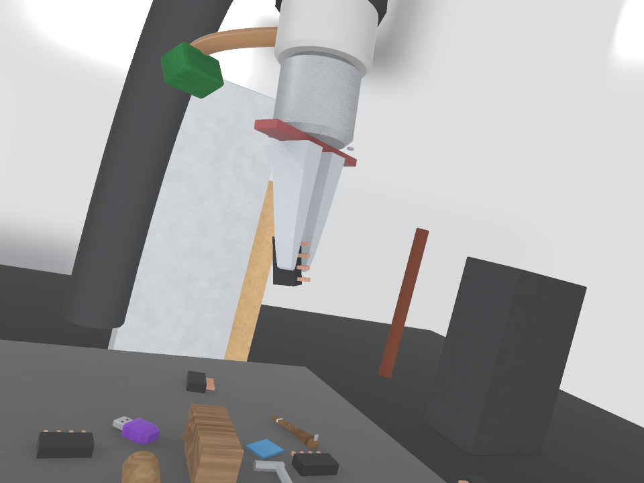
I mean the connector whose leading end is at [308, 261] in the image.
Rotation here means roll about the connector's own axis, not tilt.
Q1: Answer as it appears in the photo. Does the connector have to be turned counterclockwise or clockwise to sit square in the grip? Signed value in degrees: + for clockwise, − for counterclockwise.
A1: +10
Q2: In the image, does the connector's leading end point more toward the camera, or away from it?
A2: toward
